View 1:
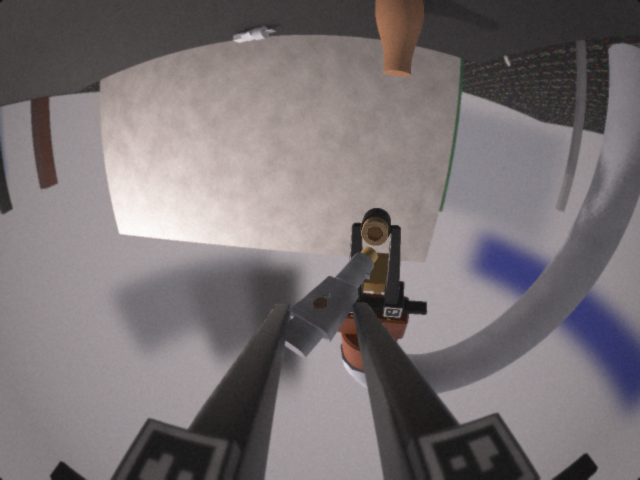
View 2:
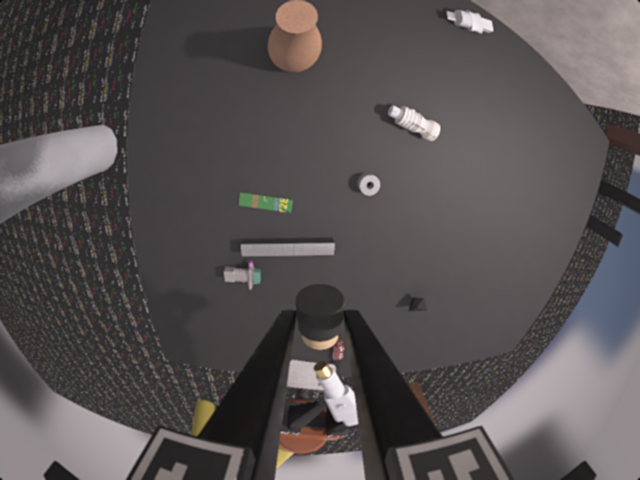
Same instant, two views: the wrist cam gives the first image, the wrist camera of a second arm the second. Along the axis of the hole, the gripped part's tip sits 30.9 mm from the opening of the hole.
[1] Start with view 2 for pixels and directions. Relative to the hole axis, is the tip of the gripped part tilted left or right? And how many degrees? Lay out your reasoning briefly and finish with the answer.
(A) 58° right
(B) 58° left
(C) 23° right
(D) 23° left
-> Tip at (320, 365)
50 mm back along its center line: (349, 413)
If it were straight, that would be at (320, 399)
The difference has a component of 28.8 px right
At about 1.45 px/mm, that's 28.8 / 1.45 = 19.9 mm
Its rear end leans asin(19.9 / 50) = 23° that way, so its tip points left
Answer: D
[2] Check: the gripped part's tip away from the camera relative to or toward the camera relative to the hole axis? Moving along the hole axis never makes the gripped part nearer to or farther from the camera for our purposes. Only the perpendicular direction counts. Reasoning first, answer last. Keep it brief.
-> View 2: tip at (320, 365), hole at (320, 335)
View 1: tip at (370, 253), hole at (374, 233)
Let g be the gap along the axis, d the offset away from view 2's camera, and s the offset to the right in view 2
s ≈ 0.0 mm
In view 2 it looks 17.8 mm out along the axis: 0.62 g - 0.78 d = 17.8
In view 1 it looks 10.0 mm out along the axis: 0.38 g - 0.92 d + 0.12 s = 10.0
Solving: g = 31.3 mm, d = 2.1 mm
Answer: away
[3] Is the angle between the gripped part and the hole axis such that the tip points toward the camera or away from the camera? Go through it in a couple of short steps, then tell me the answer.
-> Tip at (320, 365)
50 mm back along its center line: (349, 413)
If it were straight, that would be at (320, 399)
The difference has a component of 17.0 px toward the camera
At about 1.25 px/mm, that's 17.0 / 1.25 = 13.6 mm
Its rear end leans asin(13.6 / 50) = 16° that way, so its tip points away from the camera
Answer: away
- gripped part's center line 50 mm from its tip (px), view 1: (307, 327)
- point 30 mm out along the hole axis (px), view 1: (370, 255)
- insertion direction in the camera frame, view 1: [0.27, -0.39, 0.88]
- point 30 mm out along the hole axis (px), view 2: (320, 367)
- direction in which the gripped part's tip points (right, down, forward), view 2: [-0.40, -0.90, -0.19]
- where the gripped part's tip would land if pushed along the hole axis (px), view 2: (320, 332)
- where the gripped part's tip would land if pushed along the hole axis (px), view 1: (374, 231)
